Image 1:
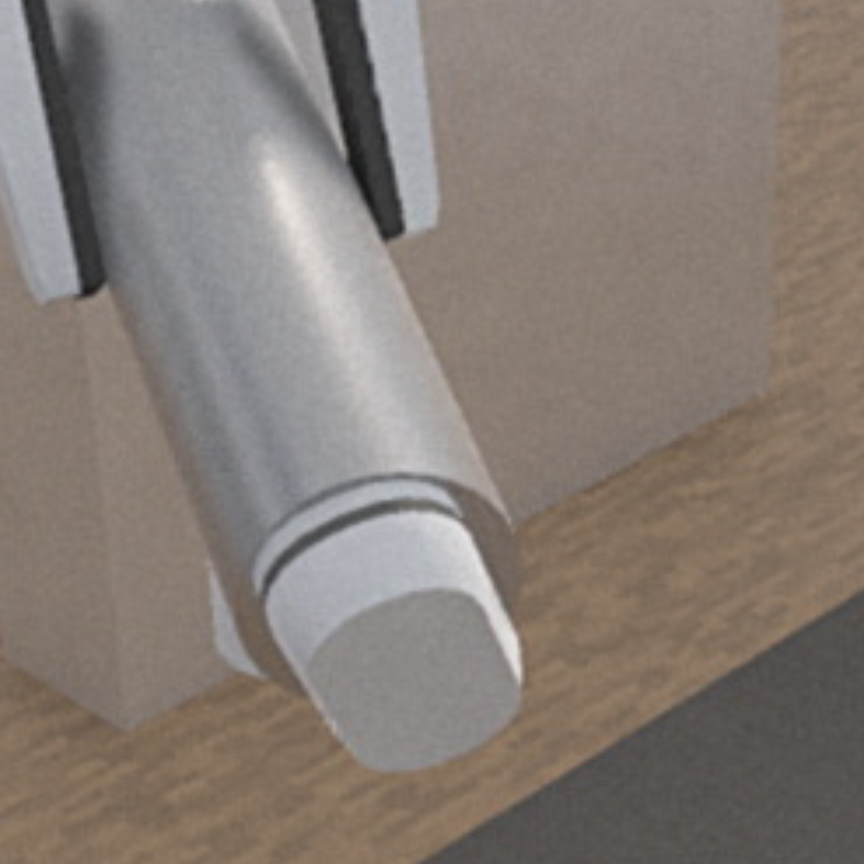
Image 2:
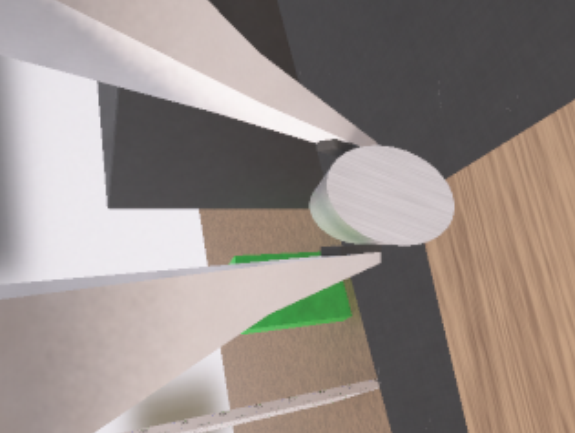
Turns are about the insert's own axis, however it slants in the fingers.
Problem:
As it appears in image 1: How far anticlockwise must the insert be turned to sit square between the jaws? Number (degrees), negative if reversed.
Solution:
-21
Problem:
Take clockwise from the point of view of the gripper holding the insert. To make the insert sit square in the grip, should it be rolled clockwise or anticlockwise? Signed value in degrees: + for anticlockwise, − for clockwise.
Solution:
+21
